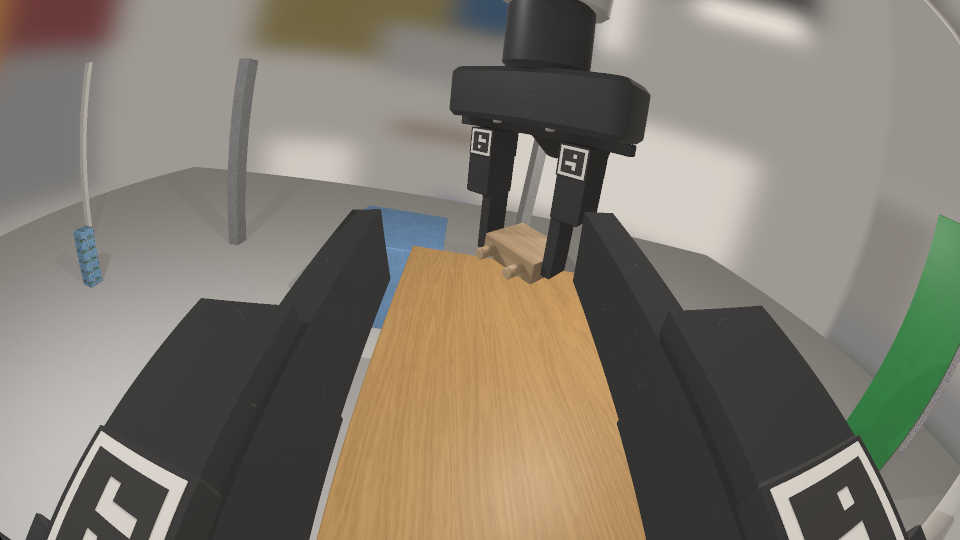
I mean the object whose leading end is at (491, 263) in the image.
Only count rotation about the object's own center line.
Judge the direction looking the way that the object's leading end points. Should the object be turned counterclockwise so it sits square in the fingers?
no
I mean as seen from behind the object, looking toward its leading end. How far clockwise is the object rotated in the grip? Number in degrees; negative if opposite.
-6
